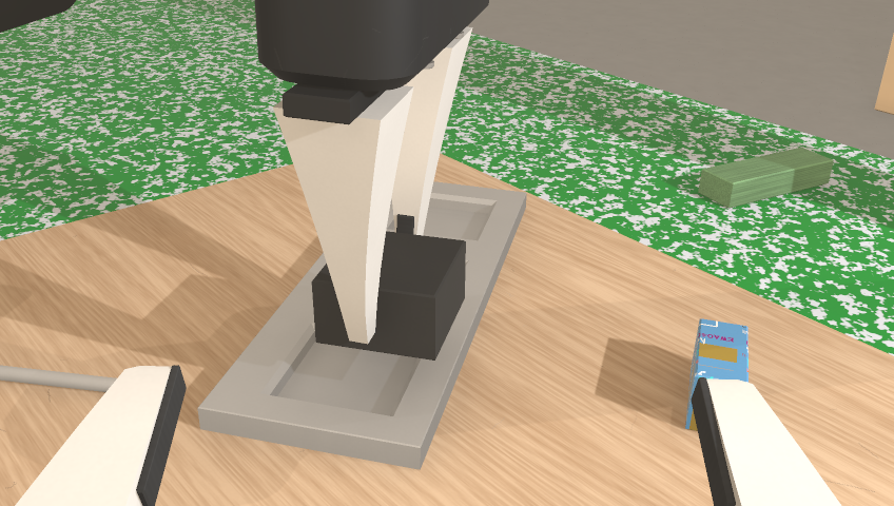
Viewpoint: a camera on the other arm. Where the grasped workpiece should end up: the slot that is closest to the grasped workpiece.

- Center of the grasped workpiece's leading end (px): (393, 320)
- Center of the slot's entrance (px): (349, 366)
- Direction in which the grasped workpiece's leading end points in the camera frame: [-0.01, 0.89, 0.46]
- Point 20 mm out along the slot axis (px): (347, 314)
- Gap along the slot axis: 14.5 mm
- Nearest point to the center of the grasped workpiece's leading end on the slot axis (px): (347, 328)
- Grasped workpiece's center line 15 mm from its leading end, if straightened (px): (393, 281)
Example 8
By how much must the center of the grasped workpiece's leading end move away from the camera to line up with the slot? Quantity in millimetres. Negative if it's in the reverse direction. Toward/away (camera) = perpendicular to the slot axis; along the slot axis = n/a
-4.3
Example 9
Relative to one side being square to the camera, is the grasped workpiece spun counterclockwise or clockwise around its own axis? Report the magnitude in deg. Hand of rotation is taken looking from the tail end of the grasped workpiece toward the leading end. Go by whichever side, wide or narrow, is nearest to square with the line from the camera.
18° clockwise
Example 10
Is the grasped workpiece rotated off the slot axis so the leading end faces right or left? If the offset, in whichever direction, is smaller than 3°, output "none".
none
